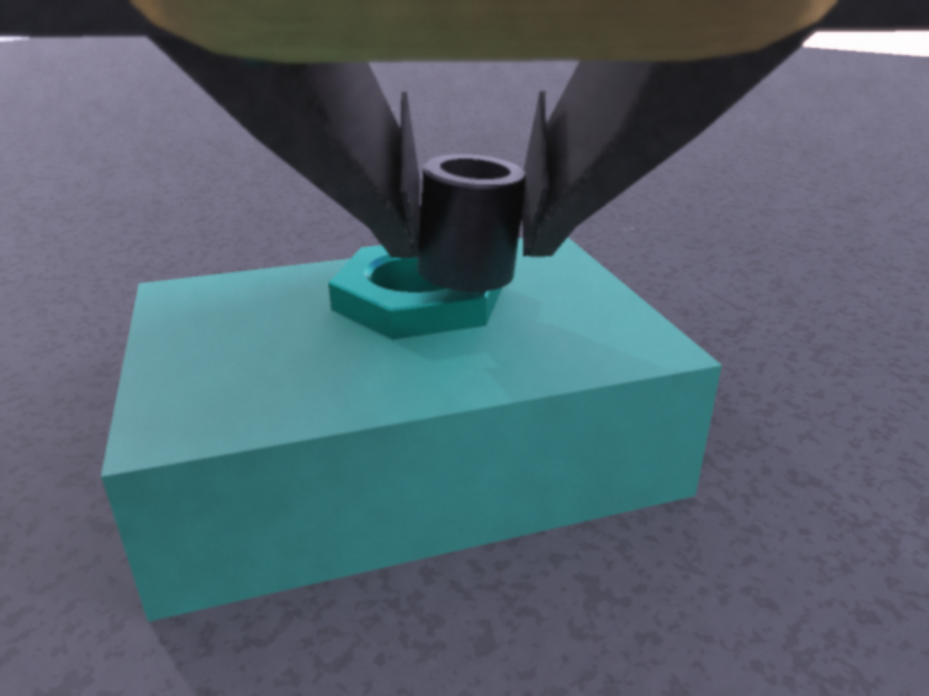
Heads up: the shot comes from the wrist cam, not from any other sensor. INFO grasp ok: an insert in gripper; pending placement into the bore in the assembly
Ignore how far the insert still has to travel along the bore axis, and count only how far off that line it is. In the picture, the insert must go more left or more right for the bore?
More left
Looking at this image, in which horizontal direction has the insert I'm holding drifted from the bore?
To the right.
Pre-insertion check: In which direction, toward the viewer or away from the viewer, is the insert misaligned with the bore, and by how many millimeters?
Toward the viewer, 8.5 mm
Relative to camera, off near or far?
Near
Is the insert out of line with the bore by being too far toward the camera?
Yes
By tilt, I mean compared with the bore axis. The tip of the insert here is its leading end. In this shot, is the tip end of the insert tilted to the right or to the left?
It's tilted to the left.
